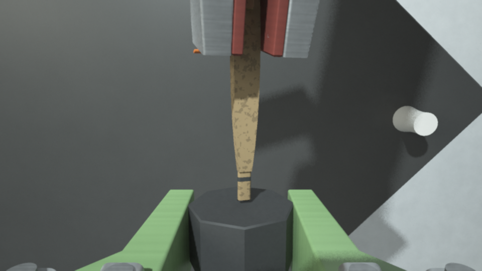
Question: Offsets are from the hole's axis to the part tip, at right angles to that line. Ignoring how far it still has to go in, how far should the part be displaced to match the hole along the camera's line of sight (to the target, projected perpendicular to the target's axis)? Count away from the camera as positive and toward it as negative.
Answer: +3 mm
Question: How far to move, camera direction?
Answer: 3 mm away from the camera.
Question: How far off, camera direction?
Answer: 3 mm too close to the camera.
